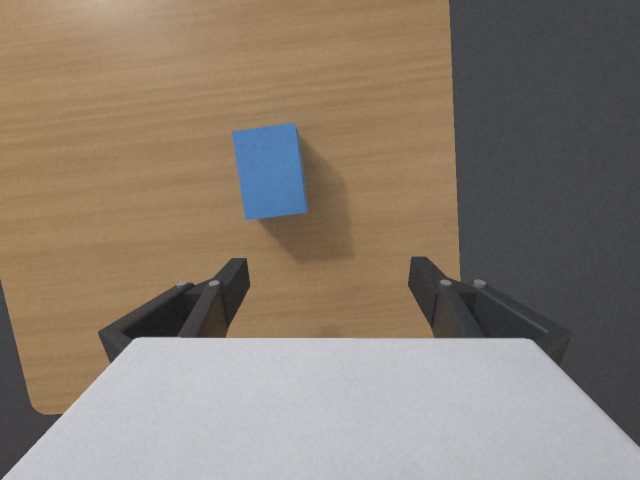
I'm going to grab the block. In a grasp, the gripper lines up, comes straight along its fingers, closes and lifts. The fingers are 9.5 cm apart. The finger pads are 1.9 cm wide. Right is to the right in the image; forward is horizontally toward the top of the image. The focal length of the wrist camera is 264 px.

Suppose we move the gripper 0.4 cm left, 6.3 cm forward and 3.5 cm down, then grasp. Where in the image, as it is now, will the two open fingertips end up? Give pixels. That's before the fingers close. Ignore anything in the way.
[255, 172] and [391, 170]

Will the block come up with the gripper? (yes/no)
no

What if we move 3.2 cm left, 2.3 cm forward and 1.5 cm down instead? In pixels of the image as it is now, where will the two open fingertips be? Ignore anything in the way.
[205, 232] and [353, 230]

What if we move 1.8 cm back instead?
[249, 301] and [408, 301]

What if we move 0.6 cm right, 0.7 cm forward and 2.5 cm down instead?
[268, 254] and [407, 253]

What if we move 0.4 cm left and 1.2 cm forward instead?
[240, 253] and [402, 251]

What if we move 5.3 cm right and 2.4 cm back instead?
[337, 312] and [498, 312]

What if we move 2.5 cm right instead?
[290, 272] and [452, 272]

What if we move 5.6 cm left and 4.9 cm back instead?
[161, 348] and [313, 349]

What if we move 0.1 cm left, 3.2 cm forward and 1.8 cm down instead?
[253, 218] and [401, 216]
